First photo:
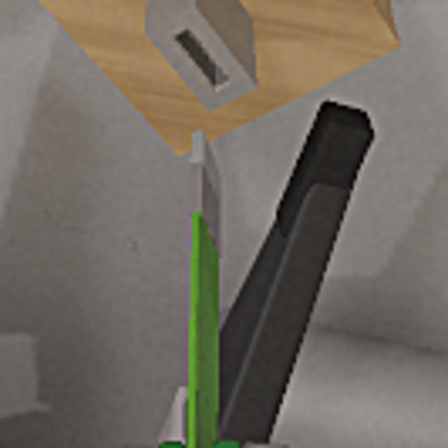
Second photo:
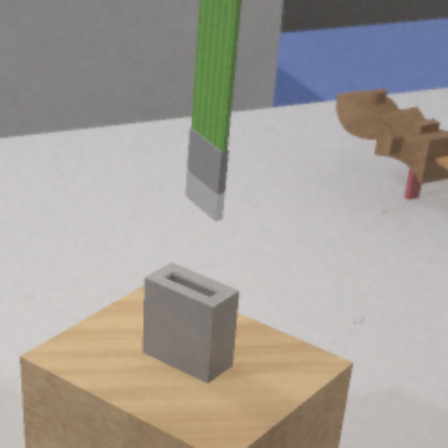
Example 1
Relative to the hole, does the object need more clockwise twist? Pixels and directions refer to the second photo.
No.

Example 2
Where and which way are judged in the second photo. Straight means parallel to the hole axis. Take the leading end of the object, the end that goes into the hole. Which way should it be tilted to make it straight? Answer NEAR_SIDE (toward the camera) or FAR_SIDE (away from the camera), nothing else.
NEAR_SIDE

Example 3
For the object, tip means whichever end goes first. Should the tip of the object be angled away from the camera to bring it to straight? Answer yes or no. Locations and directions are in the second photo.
no

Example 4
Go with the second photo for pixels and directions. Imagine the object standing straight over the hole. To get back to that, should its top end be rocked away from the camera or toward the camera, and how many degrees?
Away from the camera, 6 degrees.

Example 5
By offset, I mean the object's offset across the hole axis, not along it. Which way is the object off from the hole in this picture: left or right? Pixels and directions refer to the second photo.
right

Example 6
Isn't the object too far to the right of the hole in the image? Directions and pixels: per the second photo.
Yes

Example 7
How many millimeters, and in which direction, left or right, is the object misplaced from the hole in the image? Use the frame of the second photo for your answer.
1 mm, right

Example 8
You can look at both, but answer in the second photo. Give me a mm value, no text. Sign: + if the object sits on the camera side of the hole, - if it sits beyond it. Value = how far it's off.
2

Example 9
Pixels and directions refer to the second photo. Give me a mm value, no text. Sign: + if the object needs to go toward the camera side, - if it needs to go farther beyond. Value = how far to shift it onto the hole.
-2

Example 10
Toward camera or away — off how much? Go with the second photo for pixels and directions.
2 mm toward the camera.
